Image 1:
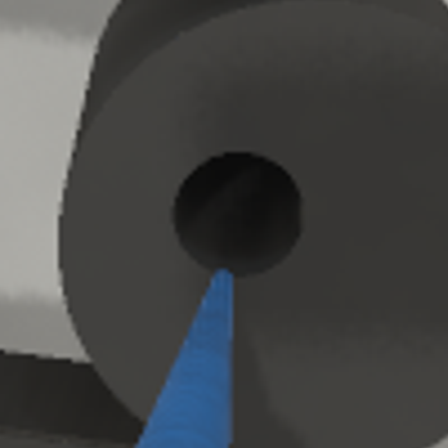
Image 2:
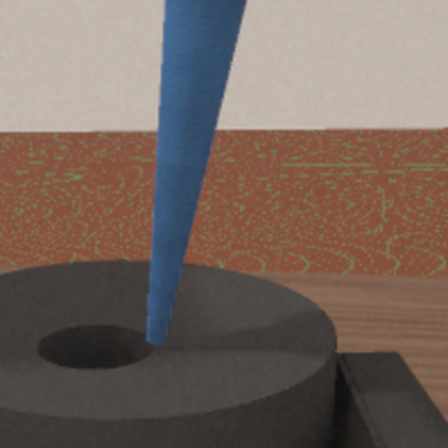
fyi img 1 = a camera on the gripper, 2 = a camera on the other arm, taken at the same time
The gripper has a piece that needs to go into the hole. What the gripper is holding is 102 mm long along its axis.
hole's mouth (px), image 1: [238, 215]
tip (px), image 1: [223, 279]
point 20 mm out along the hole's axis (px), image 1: [244, 281]
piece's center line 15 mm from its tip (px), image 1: [206, 352]
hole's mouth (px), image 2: [95, 346]
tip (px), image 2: [155, 340]
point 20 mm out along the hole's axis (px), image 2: [93, 154]
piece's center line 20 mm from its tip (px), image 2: [182, 153]
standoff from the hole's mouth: 1 mm
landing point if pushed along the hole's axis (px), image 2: [155, 348]
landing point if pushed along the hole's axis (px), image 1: [222, 276]
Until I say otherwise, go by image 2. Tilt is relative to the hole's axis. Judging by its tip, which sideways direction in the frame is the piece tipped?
Left
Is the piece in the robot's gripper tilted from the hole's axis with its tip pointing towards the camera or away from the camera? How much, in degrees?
6 degrees away
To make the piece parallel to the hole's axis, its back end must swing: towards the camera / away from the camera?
away
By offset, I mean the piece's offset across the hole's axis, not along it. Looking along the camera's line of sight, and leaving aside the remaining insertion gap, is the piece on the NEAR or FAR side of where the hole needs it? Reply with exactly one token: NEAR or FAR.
NEAR
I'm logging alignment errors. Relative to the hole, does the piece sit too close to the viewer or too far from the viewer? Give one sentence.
It sits too close to the viewer.
